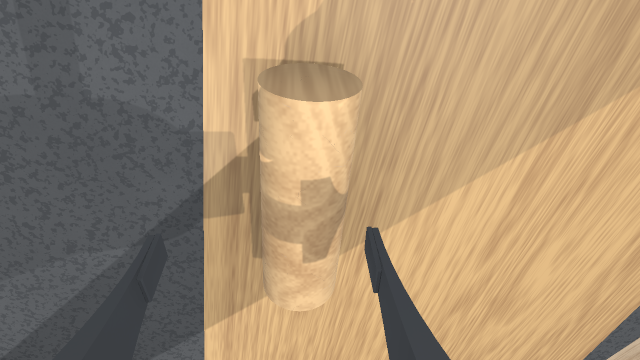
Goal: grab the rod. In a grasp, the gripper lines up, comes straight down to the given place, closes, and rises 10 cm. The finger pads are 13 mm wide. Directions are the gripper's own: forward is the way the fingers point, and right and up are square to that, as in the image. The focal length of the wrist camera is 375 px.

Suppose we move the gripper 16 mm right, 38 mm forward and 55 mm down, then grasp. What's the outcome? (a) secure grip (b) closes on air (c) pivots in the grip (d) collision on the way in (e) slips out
a

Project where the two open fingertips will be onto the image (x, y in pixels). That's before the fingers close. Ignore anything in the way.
(235, 264) and (375, 259)

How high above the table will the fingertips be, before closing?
12 mm

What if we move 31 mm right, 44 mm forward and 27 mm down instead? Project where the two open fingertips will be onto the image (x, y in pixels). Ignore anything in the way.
(259, 218) and (405, 214)

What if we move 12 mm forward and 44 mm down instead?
(192, 292) and (354, 285)

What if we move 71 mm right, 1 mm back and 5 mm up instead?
(346, 230) and (541, 224)

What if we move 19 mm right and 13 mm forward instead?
(218, 221) and (403, 215)

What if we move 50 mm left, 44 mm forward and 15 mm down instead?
(94, 207) and (252, 203)

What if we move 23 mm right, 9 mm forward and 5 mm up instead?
(226, 218) and (417, 212)

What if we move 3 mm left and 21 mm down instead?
(168, 280) and (353, 273)
